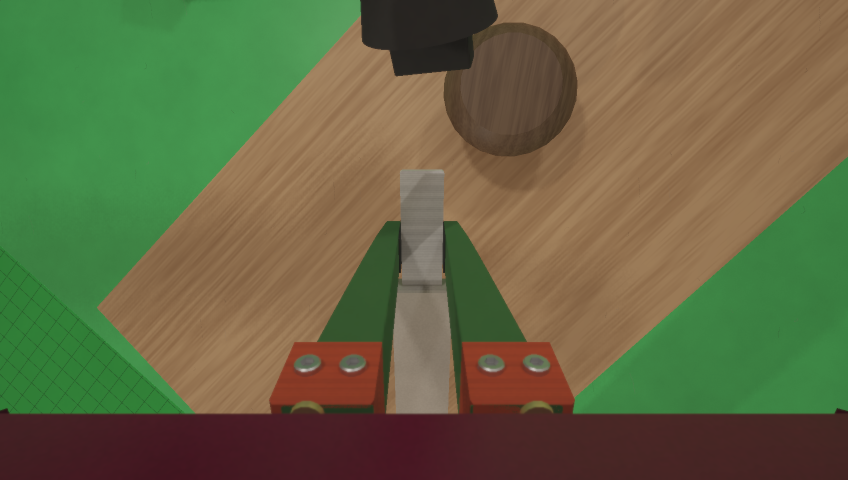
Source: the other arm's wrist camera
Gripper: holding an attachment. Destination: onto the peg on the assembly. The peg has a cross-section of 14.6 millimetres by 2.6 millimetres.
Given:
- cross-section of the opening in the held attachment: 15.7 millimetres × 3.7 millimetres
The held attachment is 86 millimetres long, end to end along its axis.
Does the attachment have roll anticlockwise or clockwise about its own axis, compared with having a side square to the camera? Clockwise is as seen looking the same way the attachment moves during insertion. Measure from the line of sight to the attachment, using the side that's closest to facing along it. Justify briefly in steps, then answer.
Across its leading end, its midline runs from (398, 70) to (472, 62)
Square to the camera, that would run from (397, 73) to (472, 59)
So it's rolled about 13° clockwise
So: clockwise
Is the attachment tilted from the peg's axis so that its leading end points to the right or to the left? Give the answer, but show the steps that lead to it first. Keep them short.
Leading end at (434, 66)
10 mm back along its center line: (429, 29)
If it were straight, that would be at (435, 27)
The difference has a component of 6.1 px to the left
At about 3.63 px/mm, that's 6.1 / 3.63 = 1.7 mm
Its back end leans asin(1.7 / 10) = 10° that way, so its leading end points to the right
So: right
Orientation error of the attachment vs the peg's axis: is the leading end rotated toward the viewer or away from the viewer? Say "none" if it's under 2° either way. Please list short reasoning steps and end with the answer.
If it were straight, the attachment would be seen about 85° from end-on
It's seen about 71° from end-on
Its back end leans 85 - 71 = 14° toward the viewer, so its leading end points away from the viewer
So: away
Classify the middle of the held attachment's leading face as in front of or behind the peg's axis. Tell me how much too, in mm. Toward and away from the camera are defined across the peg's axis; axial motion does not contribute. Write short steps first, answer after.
Leading end at (434, 66), peg at (422, 170)
Gap along the axis ≈ 32.3 mm
Pushed straight on, it lands at (433, 174)
Its miss has a component of 4.3 px toward the viewer
Scale that way ≈ 0.93 px/mm
Offset = 4.3 / 0.93 = 4.6 mm
So: in front, 4.6 mm
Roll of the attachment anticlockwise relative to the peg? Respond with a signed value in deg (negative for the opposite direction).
-12
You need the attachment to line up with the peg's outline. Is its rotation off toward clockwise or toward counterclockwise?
It's off toward clockwise.
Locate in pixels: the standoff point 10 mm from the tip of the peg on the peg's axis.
(422, 139)
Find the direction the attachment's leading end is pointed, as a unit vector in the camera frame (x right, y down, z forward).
[0.17, 0.75, 0.64]
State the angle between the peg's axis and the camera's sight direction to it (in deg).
73°
